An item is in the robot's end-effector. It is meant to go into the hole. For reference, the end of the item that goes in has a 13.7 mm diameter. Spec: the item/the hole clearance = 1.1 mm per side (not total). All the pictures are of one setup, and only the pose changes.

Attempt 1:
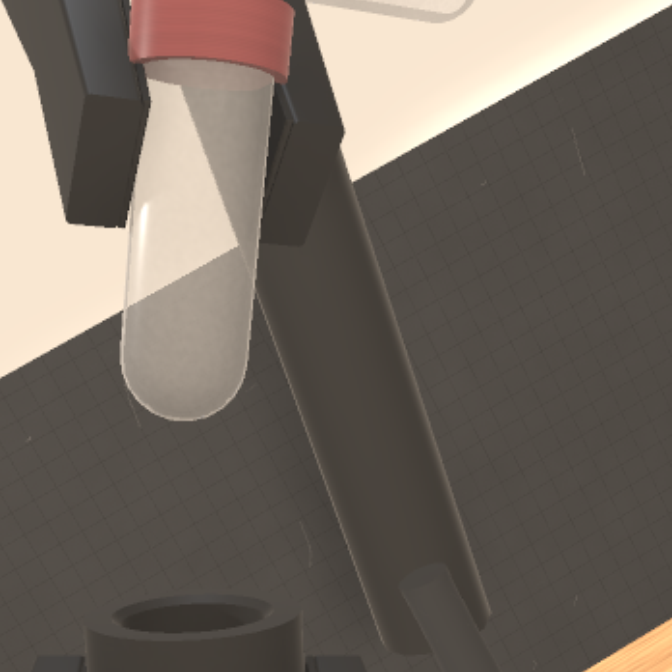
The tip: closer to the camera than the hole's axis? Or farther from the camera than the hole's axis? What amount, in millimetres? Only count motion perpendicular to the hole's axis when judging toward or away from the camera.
Farther, 1.8 mm

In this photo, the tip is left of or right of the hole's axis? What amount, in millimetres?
Left, 0.3 mm

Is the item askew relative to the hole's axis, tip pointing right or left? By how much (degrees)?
Left, 8°
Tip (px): [178, 419]
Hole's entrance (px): [192, 612]
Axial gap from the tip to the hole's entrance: 21.0 mm

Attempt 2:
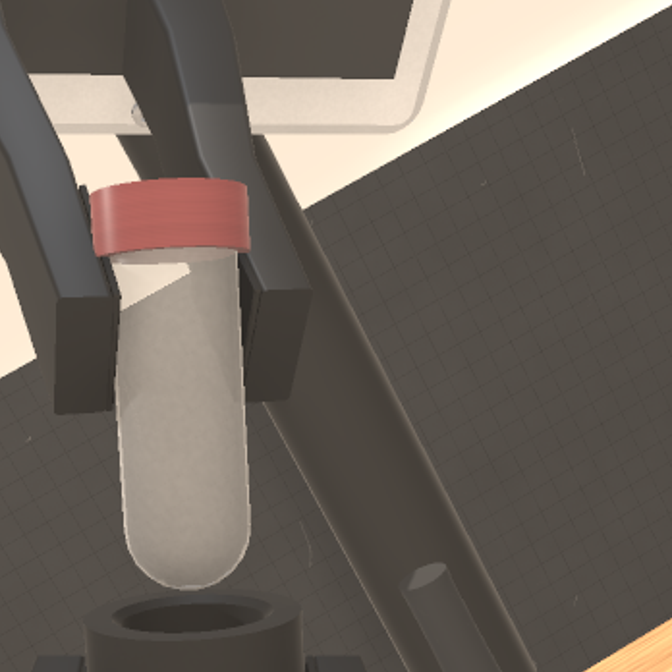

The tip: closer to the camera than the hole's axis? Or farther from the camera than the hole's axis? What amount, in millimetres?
0.0 mm

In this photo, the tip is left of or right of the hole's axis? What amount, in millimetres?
0.0 mm

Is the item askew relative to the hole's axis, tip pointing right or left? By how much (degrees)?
0°
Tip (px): [190, 587]
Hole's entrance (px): [192, 612]
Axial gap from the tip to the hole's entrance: 2.7 mm

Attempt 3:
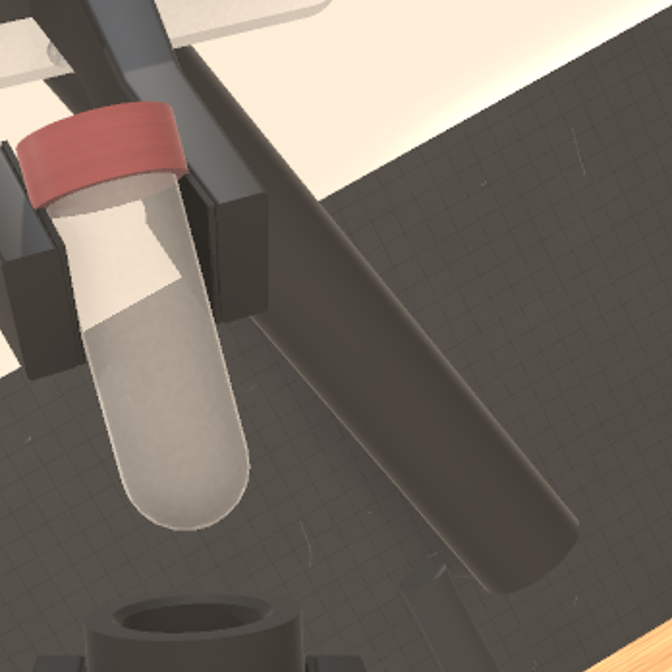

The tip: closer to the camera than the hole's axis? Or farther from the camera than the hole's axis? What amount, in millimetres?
Closer, 2.3 mm

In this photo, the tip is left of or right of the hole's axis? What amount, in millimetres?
Right, 1.5 mm

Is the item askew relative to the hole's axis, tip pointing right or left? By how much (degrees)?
Right, 12°
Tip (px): [201, 526]
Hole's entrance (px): [192, 612]
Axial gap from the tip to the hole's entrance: 9.7 mm

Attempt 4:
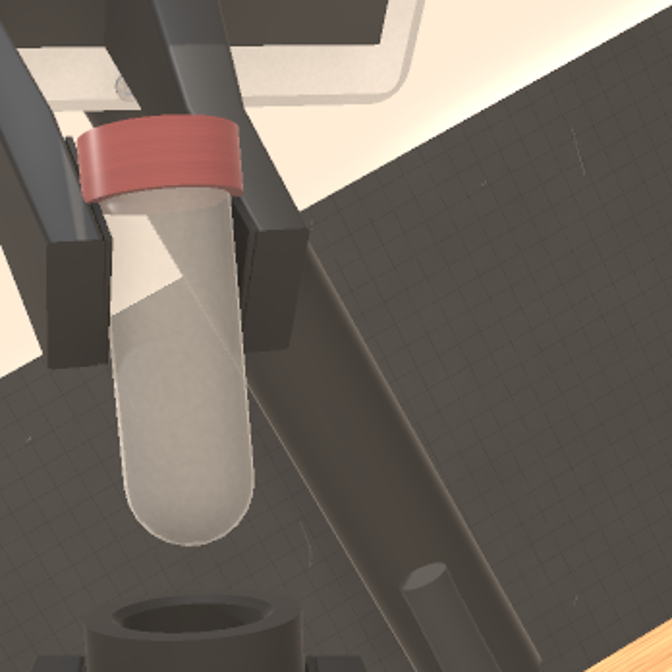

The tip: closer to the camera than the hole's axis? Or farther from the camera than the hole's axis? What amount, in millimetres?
Closer, 2.8 mm

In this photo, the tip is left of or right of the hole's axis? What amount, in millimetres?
Right, 0.7 mm

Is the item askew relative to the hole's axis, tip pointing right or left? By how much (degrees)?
Right, 2°
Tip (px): [195, 543]
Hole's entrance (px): [192, 612]
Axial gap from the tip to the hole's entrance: 8.0 mm

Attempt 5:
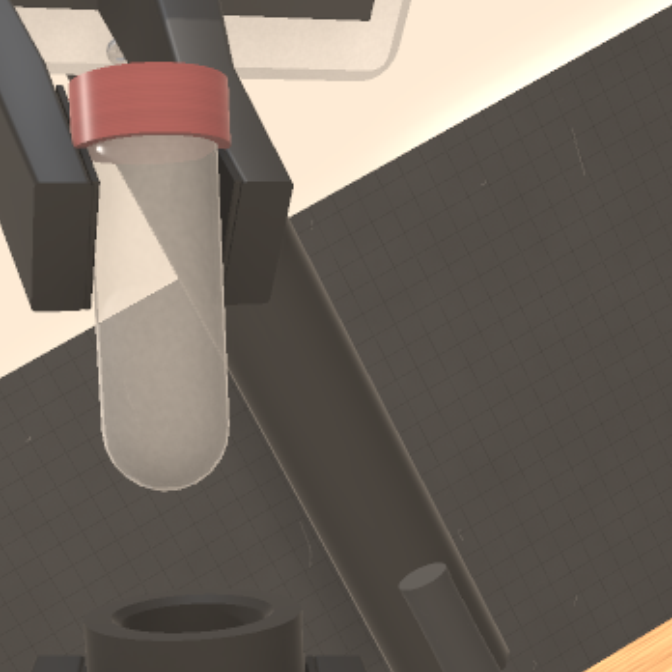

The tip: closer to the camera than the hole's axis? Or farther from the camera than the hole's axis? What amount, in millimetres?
Farther, 0.1 mm

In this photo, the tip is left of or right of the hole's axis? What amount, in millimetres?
Left, 1.8 mm

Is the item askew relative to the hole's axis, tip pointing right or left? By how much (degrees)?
0°
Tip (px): [168, 489]
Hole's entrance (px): [192, 612]
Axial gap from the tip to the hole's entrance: 13.6 mm

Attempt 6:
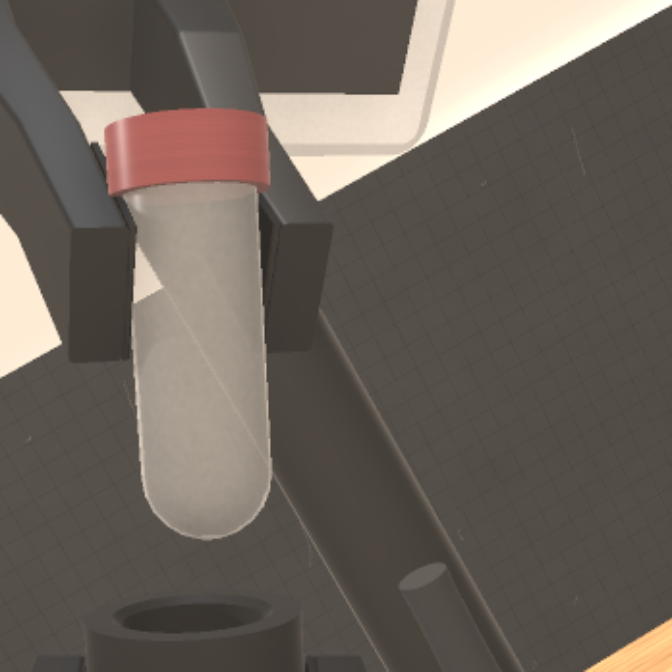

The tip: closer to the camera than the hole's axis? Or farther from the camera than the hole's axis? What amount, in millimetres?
Closer, 2.2 mm

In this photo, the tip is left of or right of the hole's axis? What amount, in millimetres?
Right, 2.4 mm

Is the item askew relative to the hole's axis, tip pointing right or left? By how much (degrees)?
0°
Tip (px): [210, 536]
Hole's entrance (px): [192, 612]
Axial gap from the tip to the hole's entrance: 8.5 mm

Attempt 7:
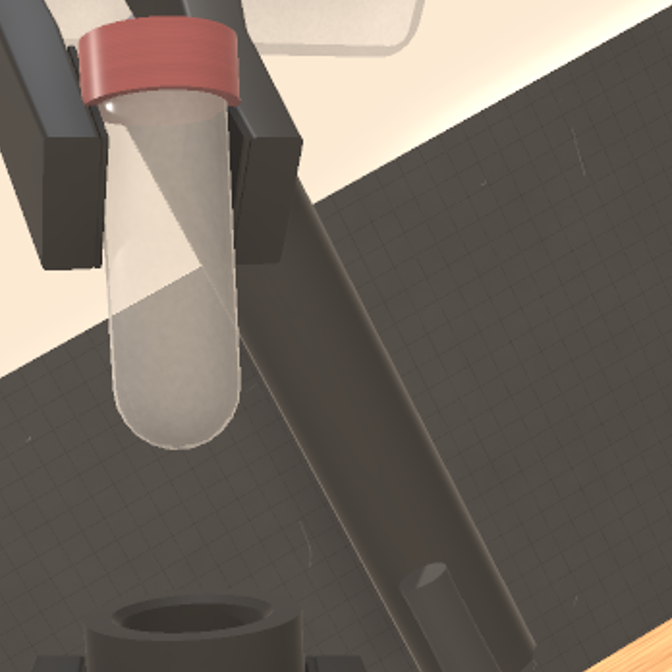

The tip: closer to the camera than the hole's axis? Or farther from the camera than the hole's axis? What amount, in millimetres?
Farther, 0.7 mm

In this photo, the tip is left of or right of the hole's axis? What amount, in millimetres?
Left, 0.3 mm

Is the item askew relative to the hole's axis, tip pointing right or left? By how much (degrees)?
0°
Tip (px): [180, 448]
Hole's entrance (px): [192, 612]
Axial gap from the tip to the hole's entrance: 17.9 mm

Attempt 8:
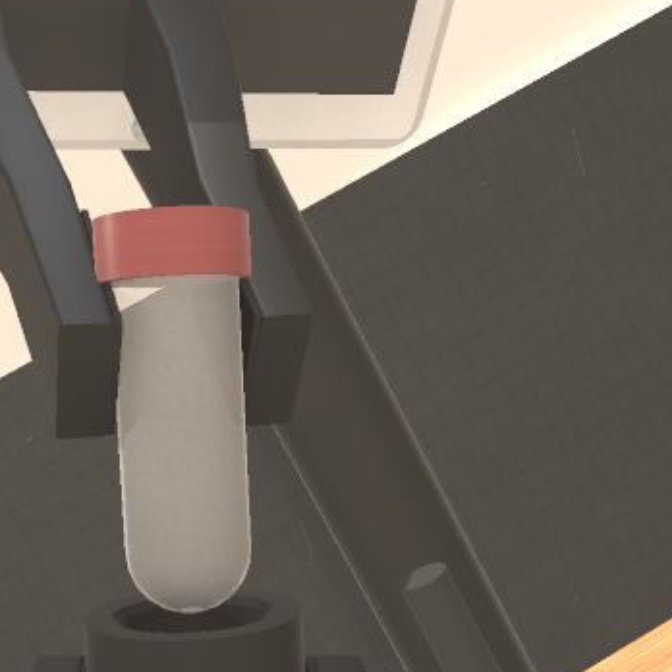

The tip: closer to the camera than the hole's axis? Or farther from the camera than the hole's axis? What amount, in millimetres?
Farther, 0.3 mm

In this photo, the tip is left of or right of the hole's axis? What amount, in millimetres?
Left, 0.1 mm

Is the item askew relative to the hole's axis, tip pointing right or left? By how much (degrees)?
0°
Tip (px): [191, 610]
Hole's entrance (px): [192, 612]
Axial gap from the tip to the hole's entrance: 0.2 mm
